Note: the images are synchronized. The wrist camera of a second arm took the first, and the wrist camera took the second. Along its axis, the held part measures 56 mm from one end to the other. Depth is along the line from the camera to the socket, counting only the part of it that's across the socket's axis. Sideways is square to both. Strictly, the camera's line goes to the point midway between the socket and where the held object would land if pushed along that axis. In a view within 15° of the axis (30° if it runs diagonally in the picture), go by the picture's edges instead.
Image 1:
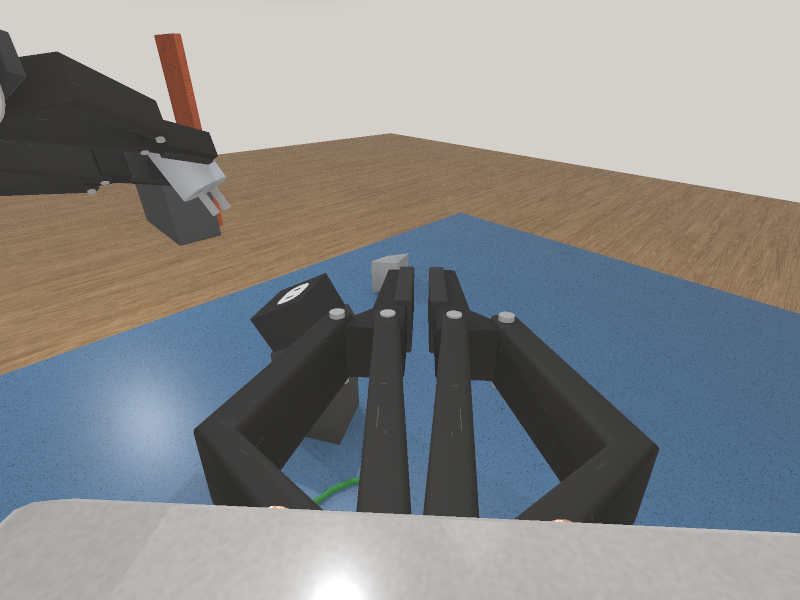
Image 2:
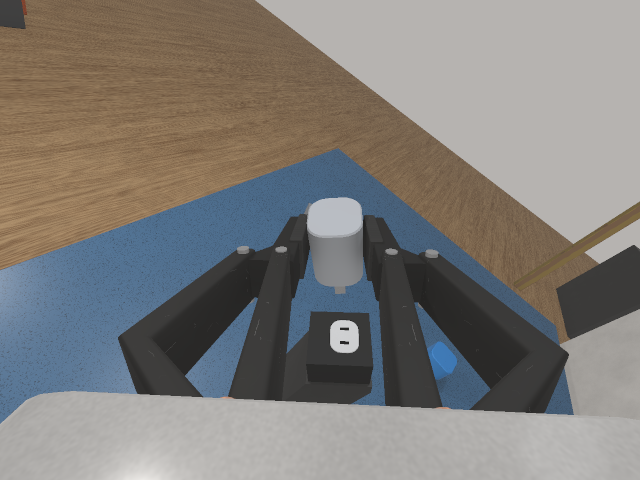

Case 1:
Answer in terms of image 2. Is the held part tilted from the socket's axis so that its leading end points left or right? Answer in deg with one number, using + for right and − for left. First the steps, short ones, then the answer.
Leading end at [340, 284]
50 mm back along its center line: [335, 223]
If it were straight, that would be at [342, 223]
The difference has a component of 7.5 px left
At about 1.95 px/mm, that's 7.5 / 1.95 = 3.8 mm
Its tail end leans asin(3.8 / 50) = 4° that way, so its leading end points right
So: 4
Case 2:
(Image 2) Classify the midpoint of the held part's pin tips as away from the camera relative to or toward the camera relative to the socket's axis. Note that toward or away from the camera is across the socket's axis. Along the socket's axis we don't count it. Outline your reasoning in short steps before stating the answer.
Image 2: leading end at [340, 284], socket at [344, 335]
Image 1: leading end at [222, 211], socket at [293, 293]
Let g be the gap along the axis, d the offset away from image 2's camera, and s the offset to the right in image 2
s ≈ -4.6 mm
In image 2 it looks 30.1 mm out along the axis: 0.5 g + 0.87 d + 0.02 s = 30.1
In image 1 it looks 76.3 mm out along the axis: 0.98 g + 0.15 d - 0.14 s = 76.3
Solving: g = 78.8 mm, d = -10.6 mm
So: Toward
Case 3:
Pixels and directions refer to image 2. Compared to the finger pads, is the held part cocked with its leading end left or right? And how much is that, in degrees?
Right, 4 deg
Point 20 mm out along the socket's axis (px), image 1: [279, 272]
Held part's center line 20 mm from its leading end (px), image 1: [203, 186]
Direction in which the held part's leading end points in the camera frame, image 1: [0.51, 0.80, 0.33]
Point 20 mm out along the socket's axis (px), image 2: [345, 322]
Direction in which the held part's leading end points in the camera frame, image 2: [0.10, 0.73, 0.67]
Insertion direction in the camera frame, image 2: [0.02, 0.74, 0.67]
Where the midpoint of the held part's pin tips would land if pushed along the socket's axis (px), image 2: [338, 347]
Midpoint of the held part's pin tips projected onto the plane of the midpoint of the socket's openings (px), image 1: [282, 301]
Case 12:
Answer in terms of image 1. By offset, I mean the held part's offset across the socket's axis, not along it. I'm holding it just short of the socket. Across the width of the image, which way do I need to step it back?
To the right.
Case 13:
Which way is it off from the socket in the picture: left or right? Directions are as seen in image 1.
Left
